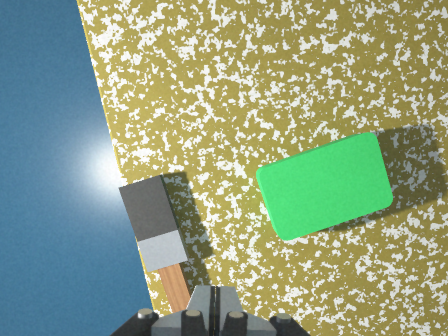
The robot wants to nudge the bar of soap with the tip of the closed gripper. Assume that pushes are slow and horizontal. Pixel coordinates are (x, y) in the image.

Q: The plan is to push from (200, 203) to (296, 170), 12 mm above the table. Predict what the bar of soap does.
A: It slides, and turns clockwise by about 25° (seen from above).
